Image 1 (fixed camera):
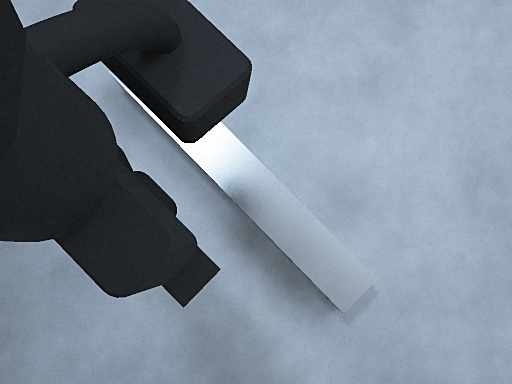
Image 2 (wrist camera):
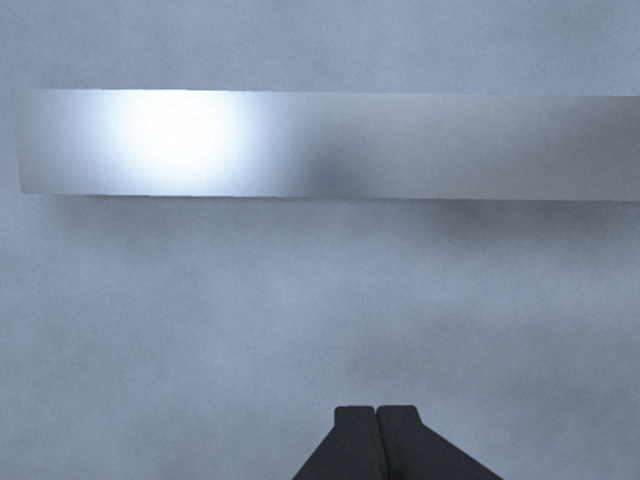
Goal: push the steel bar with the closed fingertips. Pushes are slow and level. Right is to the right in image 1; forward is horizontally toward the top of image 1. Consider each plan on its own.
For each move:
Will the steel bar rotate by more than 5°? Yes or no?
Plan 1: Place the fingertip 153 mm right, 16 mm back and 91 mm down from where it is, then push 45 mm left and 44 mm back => Yes
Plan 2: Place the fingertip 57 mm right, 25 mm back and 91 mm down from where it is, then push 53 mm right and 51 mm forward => Yes
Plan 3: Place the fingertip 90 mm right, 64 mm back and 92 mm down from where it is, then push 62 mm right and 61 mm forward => Yes
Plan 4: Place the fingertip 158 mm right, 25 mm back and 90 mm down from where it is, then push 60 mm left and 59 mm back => Yes
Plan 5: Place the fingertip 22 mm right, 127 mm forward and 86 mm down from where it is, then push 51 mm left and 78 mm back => Yes
